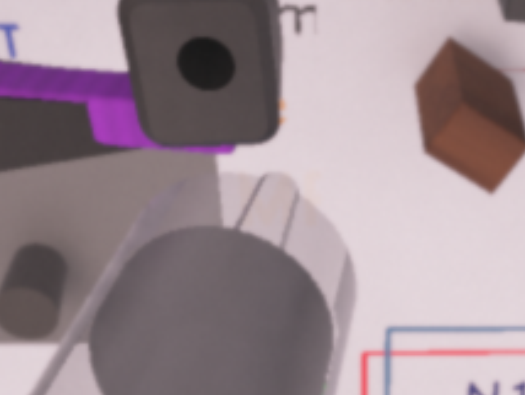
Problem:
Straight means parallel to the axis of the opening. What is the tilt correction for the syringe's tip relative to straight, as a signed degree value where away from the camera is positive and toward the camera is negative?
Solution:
-6.4°
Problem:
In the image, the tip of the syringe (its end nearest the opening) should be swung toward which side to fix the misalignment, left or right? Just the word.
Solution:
left
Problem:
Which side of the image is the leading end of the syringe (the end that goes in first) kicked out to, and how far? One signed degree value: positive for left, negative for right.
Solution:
-8.5°
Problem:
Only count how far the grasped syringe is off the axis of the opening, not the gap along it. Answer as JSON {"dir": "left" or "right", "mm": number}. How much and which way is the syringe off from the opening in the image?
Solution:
{"dir": "right", "mm": 8}
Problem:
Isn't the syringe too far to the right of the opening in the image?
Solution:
Yes
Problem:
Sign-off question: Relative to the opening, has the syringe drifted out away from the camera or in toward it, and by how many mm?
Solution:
Out away from the camera, 4 mm
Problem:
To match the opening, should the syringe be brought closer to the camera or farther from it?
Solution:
Closer
